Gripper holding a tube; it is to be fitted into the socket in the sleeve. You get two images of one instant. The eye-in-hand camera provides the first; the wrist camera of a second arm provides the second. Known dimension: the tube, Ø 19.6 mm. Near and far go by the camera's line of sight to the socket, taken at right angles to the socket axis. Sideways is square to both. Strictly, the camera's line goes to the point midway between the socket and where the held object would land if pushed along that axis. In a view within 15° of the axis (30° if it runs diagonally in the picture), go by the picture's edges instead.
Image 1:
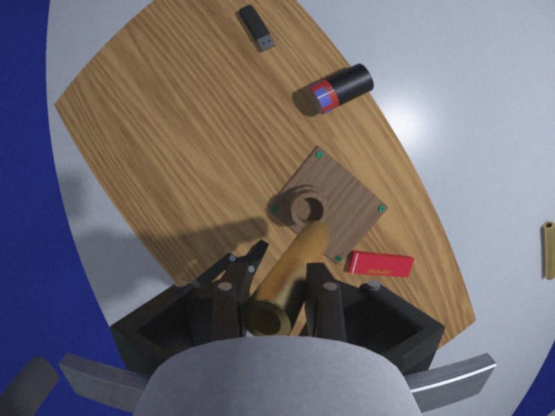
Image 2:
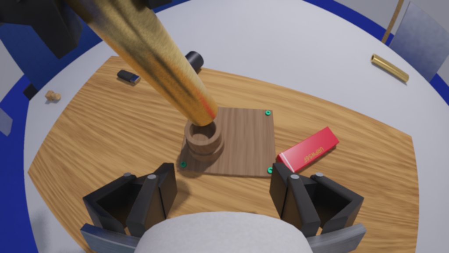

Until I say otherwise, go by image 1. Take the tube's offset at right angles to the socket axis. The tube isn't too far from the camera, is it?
Yes, it is.
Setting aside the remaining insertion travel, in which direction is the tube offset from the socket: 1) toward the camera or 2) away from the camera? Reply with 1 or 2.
2
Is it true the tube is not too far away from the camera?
No
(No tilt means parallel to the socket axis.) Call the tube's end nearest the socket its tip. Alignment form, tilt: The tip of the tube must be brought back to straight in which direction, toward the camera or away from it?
The tip must be brought back 8° toward the camera.
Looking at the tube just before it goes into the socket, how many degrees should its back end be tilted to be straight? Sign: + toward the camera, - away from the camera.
-8°
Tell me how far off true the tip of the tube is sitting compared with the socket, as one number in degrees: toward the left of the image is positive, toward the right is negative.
-16°
